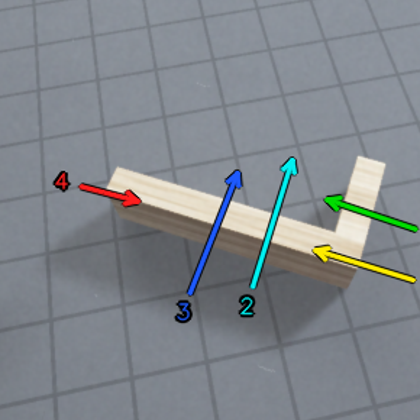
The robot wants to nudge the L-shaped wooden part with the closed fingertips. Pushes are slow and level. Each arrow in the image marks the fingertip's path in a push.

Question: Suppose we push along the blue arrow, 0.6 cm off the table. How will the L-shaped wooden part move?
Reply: It slides, and turns clockwise by about 45° (seen from above).
